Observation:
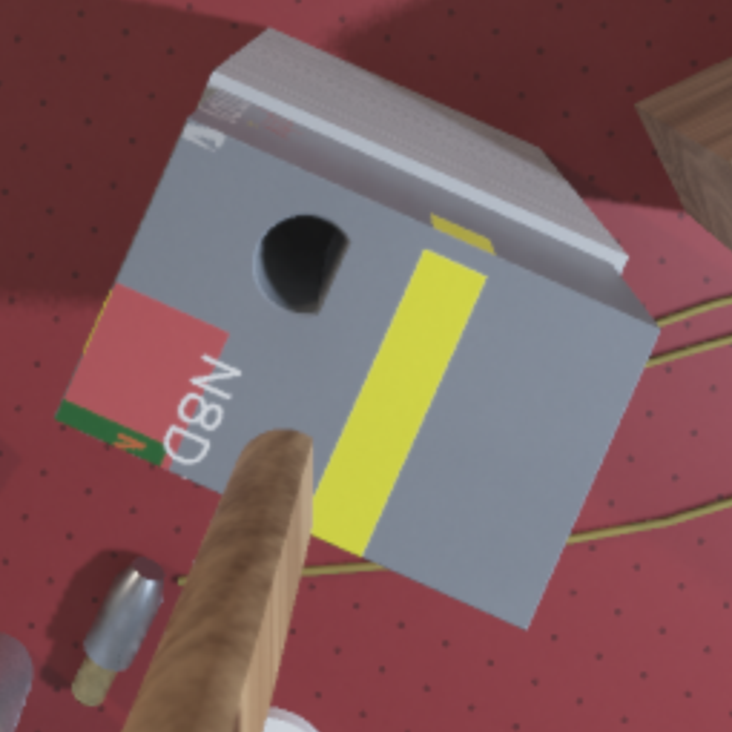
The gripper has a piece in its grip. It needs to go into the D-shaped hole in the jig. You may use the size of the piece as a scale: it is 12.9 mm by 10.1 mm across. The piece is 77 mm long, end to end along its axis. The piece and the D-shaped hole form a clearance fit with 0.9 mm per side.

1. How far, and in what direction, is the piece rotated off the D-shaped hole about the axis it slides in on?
24 degrees counterclockwise
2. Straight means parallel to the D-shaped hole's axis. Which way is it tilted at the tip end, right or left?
right
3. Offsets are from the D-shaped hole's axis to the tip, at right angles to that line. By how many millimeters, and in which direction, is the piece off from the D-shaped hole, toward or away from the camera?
20 mm away from the camera
